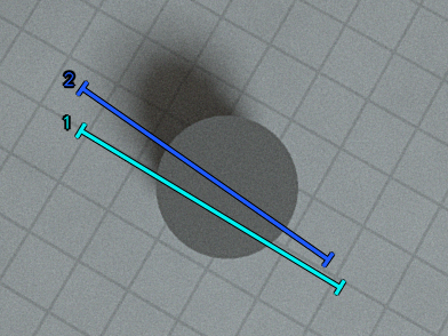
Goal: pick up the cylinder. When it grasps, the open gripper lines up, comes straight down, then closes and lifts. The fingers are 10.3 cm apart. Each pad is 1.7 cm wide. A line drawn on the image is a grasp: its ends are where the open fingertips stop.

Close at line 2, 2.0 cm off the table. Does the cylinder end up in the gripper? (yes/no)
yes
